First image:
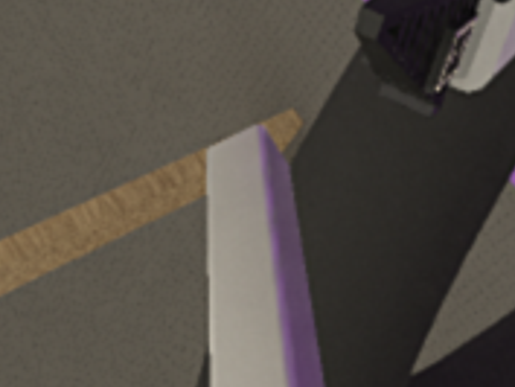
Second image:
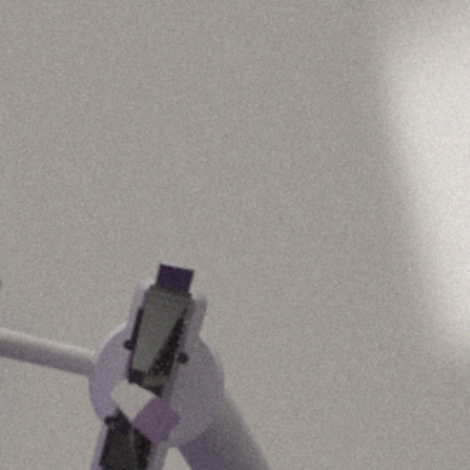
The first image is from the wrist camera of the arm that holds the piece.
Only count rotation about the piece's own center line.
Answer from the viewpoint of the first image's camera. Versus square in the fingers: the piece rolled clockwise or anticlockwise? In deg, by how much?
anticlockwise, 28°
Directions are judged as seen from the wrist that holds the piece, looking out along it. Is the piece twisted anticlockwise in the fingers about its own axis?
yes
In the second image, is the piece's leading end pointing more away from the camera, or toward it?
toward
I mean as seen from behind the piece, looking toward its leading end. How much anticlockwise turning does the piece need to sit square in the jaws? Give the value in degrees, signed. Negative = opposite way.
-28
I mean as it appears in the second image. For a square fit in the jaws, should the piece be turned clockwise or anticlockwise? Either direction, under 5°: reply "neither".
anticlockwise
